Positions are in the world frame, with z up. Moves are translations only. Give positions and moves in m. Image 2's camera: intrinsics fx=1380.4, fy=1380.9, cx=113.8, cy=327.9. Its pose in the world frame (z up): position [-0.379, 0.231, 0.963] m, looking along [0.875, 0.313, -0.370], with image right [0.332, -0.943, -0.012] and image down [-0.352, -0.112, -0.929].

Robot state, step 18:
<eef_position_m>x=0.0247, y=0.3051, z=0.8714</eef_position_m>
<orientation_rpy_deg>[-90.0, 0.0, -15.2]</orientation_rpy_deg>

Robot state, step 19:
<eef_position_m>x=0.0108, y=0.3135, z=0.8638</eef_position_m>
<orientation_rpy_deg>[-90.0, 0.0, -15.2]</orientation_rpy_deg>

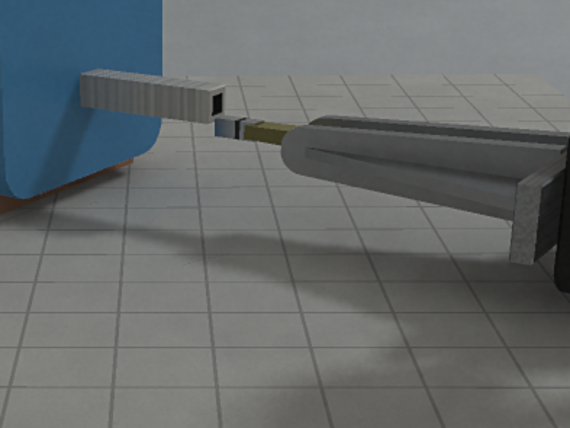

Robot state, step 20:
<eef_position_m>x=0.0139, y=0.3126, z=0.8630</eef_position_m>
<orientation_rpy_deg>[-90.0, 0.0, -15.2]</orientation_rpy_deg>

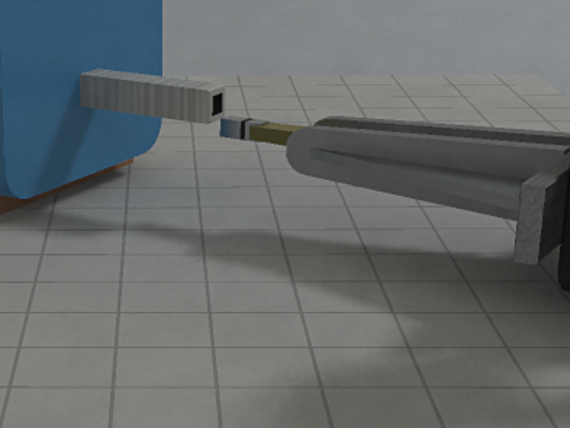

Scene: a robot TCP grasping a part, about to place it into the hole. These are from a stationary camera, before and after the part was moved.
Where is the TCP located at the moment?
x=0.0139, y=0.3126, z=0.8630

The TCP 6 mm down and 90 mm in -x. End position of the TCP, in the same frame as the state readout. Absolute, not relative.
x=-0.0761, y=0.3126, z=0.8570

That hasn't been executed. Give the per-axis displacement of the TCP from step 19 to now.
x=0.0031, y=-0.0009, z=-0.0008
